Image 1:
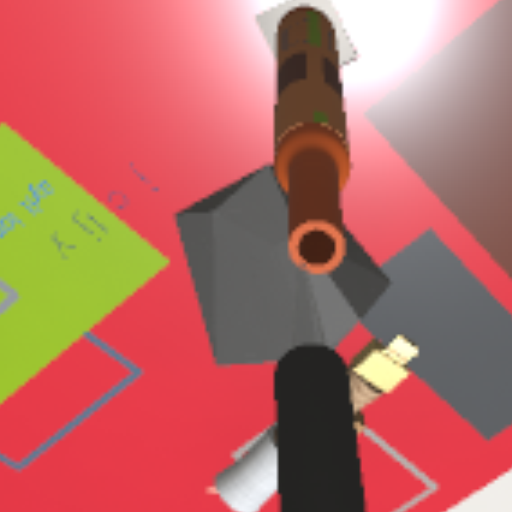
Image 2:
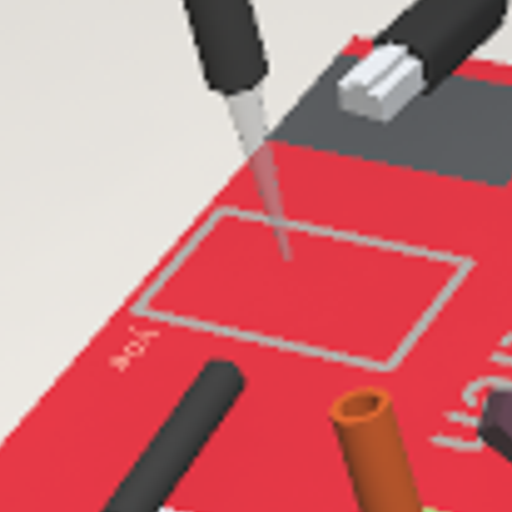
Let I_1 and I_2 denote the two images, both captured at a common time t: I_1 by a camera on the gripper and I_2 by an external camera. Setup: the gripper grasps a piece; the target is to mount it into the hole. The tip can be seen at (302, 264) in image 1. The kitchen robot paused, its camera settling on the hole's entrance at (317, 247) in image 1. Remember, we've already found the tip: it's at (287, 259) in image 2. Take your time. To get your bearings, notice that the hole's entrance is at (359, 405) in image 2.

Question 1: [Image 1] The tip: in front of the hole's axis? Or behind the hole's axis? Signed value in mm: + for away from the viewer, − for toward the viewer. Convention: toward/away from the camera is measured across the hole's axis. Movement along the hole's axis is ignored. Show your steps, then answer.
Image 1: tip at (302, 264), hole at (317, 247)
Image 2: tip at (287, 259), hole at (359, 405)
Let g be the gap along the axis, d the offset away from image 1's camera, and s the offset to the right in image 1
s ≈ -2.3 mm
In image 1 it looks 2.3 mm out along the axis: 0.42 g + 0.91 d + 0.01 s = 2.3
In image 2 it looks 22.4 mm out along the axis: 0.86 g - 0.5 d + 0.11 s = 22.4
Solving: g = 21.9 mm, d = -7.6 mm
Answer: -7.6
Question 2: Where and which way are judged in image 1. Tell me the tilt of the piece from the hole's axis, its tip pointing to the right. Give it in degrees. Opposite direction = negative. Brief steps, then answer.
Tip at (302, 264)
50 mm back along its center line: (320, 477)
If it were straight, that would be at (308, 472)
The difference has a component of 11.7 px to the right
At about 9.4 px/mm, that's 11.7 / 9.4 = 1.2 mm
Its rear end leans asin(1.2 / 50) = 1° that way, so its tip points to the left
Answer: -1
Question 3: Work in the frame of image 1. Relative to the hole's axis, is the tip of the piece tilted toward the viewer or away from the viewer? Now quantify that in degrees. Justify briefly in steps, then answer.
If it were straight, the piece would be seen about 25° from end-on
It's seen about 26° from end-on
Its rear end leans 26 - 25 = 1° away from the viewer, so its tip points toward the viewer
Answer: toward, 1°
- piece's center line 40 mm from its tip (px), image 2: (219, 7)
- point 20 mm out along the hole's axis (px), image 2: (323, 286)
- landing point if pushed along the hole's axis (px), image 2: (327, 389)
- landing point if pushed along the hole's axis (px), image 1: (300, 201)
